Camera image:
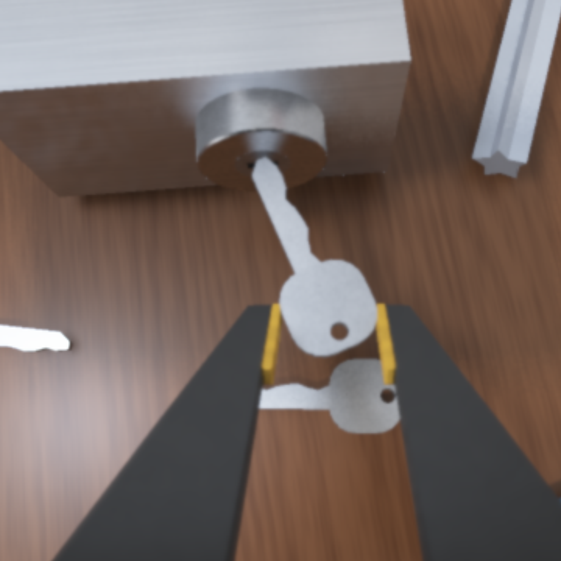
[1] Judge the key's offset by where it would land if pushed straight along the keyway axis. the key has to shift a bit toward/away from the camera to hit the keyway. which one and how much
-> away, 2.8 mm
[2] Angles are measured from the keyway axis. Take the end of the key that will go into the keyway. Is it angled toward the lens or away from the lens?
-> Toward the lens
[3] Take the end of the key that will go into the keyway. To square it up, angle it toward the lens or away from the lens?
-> Away from the lens
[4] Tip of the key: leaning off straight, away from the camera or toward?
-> Toward
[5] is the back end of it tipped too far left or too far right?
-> right
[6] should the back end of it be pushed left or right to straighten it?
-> left
